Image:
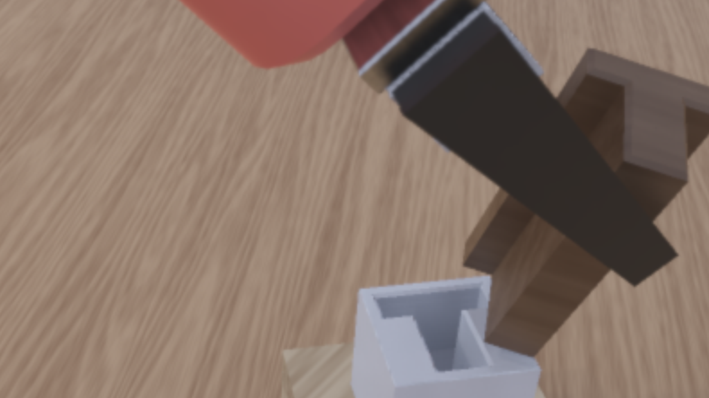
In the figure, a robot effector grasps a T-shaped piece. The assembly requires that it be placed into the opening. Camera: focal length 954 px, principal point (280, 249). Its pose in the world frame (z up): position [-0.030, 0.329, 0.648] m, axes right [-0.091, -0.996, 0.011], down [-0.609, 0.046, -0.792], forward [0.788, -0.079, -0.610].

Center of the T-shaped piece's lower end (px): (511, 305)
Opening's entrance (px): (445, 326)
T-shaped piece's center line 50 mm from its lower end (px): (592, 199)
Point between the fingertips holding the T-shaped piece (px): (610, 211)
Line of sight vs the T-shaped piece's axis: 41°
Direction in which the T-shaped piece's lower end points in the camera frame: [-0.20, 0.56, 0.80]
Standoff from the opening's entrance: 5.5 mm
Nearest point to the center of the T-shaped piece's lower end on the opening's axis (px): (447, 312)
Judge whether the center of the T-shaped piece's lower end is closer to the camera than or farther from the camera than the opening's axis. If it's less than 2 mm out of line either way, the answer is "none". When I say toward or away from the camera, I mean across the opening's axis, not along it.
Farther
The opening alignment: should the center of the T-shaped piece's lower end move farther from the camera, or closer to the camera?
Closer
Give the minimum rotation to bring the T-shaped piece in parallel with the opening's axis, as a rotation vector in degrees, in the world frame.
[-10, 18, 0]
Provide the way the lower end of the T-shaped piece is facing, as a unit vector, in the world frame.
[0.30, 0.17, -0.94]
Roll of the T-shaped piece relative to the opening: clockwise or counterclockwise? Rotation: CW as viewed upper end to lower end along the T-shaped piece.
Clockwise
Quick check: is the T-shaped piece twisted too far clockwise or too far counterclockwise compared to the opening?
clockwise
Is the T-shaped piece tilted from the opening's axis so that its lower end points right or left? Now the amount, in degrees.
Left, 15°
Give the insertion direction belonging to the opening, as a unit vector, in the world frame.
[0.00, 0.00, -1.00]
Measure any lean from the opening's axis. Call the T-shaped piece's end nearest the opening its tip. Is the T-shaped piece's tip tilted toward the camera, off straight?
No.
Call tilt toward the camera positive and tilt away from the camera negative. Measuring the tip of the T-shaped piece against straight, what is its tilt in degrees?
-13°
